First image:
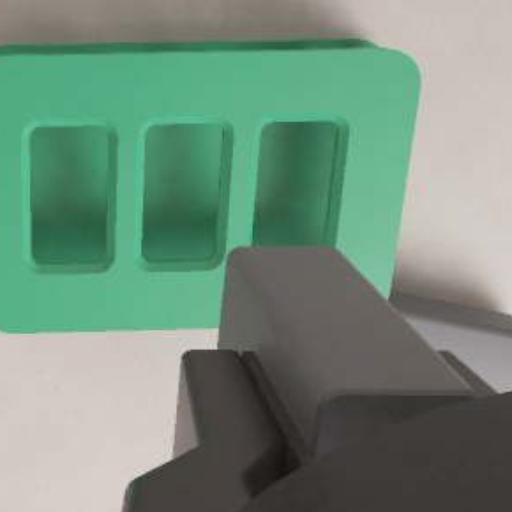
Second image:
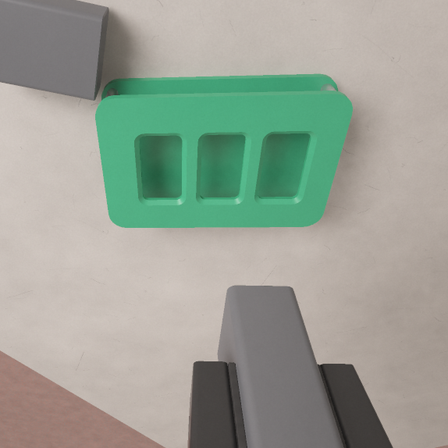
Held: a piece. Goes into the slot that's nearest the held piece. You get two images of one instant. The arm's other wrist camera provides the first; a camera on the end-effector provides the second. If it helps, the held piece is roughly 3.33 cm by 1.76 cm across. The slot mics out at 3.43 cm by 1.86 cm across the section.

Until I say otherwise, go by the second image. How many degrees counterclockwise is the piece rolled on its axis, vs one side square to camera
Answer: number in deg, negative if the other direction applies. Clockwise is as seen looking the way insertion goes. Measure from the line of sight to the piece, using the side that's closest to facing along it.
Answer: -15

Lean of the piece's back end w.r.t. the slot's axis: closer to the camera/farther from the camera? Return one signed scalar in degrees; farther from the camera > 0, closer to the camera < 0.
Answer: -1

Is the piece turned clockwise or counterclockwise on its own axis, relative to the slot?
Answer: Clockwise

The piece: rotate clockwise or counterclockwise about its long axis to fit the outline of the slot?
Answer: Counterclockwise

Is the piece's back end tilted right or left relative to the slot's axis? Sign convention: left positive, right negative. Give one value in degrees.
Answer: -1

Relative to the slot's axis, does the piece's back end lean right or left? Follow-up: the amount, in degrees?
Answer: Right, 1°
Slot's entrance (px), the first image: (182, 196)
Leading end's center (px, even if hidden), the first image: (271, 344)
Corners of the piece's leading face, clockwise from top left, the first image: (229, 247), (339, 248), (310, 433), (209, 433)
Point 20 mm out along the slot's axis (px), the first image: (199, 221)
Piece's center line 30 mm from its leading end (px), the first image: (333, 446)
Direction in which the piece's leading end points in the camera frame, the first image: [-0.03, -0.41, 0.91]
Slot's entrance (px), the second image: (222, 171)
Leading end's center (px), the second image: (252, 323)
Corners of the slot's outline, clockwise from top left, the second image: (202, 136), (247, 136), (239, 201), (200, 201)
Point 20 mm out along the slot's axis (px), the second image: (226, 197)
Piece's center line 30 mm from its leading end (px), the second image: (273, 431)
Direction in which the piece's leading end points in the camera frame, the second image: [0.03, -0.62, 0.79]
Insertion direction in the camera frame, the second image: [0.03, -0.63, 0.78]
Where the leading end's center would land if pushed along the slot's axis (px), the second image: (224, 169)
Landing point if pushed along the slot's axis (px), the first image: (179, 200)

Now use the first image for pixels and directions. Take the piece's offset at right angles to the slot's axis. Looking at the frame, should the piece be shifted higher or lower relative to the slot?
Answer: Higher

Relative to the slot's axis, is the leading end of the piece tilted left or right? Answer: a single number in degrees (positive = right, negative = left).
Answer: 0
